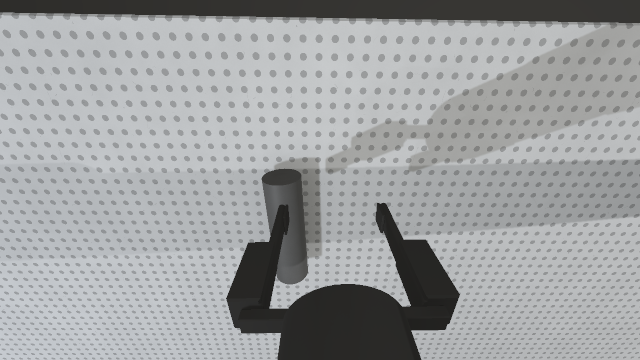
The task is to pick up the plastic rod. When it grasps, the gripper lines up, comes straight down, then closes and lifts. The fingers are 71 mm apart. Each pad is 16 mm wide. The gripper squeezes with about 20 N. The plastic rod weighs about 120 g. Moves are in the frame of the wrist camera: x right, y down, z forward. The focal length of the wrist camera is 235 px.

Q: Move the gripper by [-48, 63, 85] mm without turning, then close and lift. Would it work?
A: Yes.
